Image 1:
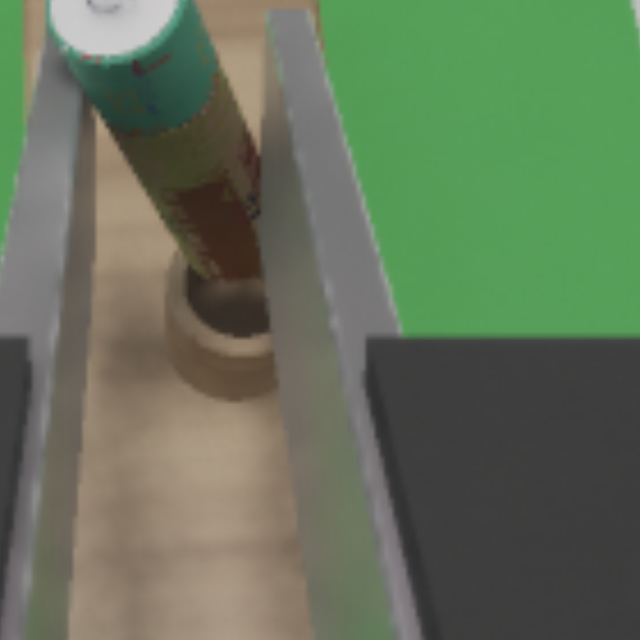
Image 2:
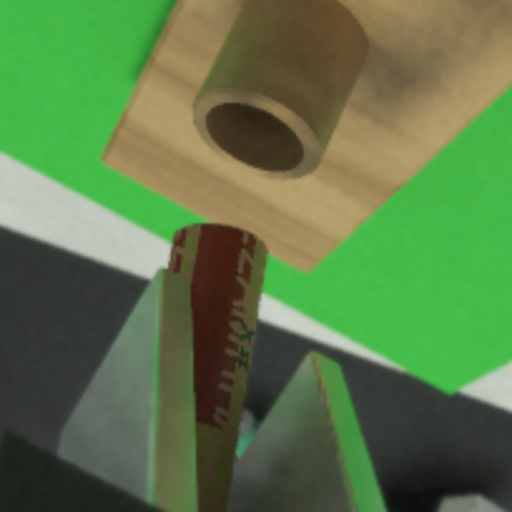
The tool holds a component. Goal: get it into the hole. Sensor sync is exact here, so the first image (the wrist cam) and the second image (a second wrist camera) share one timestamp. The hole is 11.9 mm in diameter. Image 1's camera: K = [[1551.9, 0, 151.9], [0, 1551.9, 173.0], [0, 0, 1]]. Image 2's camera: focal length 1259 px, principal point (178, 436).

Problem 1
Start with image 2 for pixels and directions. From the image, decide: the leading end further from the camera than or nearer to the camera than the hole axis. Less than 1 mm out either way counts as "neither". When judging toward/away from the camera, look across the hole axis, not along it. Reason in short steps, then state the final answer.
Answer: Image 2: leading end at (221, 242), hole at (254, 138)
Image 1: leading end at (233, 232), hole at (241, 284)
Let g be the gap along the axis, d the offset away from image 2's camera, and s the offset to the right in image 2
s ≈ 1.5 mm
In image 2 it looks 11.4 mm out along the axis: 0.85 g + 0.52 d = 11.4
In image 1 it looks 4.7 mm out along the axis: 0.38 g + 0.87 d - 0.32 s = 4.7
Solving: g = 13.3 mm, d = 0.1 mm
Answer: neither
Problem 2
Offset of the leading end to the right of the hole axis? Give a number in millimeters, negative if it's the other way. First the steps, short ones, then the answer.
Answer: Leading end at (221, 242), hole at (254, 138)
Gap along the axis ≈ 13.2 mm
Pushed straight in, it lands at (266, 145)
Its miss has a component of 13.7 px to the right
Scale that way ≈ 8.93 px/mm
Offset = 13.7 / 8.93 = 1.5 mm
Answer: 1.5
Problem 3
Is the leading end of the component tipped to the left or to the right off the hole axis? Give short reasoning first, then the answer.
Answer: Leading end at (221, 242)
10 mm back along its center line: (206, 327)
If it were straight, that would be at (185, 318)
The difference has a component of 23.0 px to the right
At about 9.37 px/mm, that's 23.0 / 9.37 = 2.5 mm
Its rear end leans asin(2.5 / 10) = 14° that way, so its leading end points to the left
Answer: left
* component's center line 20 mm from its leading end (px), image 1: (187, 143)
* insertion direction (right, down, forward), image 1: [-0.01, 0.44, 0.90]
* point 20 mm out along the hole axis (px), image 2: (184, 286)
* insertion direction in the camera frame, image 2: [0.39, -0.87, 0.31]
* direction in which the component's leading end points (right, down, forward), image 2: [0.16, -0.95, 0.26]
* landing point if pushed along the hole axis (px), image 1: (226, 283)
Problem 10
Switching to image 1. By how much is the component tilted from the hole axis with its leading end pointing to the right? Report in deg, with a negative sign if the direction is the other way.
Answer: 14
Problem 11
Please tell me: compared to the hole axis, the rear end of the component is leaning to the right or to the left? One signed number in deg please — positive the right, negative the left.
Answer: -14
